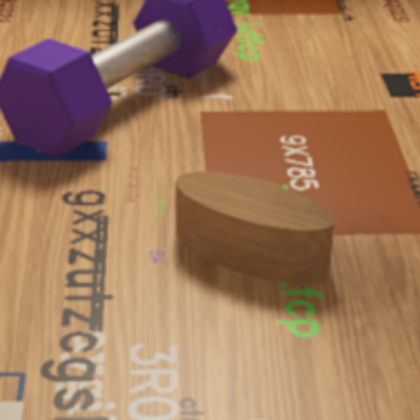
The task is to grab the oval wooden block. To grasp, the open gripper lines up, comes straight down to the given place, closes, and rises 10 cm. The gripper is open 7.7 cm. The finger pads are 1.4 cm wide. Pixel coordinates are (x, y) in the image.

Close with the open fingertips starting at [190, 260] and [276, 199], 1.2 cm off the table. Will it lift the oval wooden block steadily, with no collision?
Yes
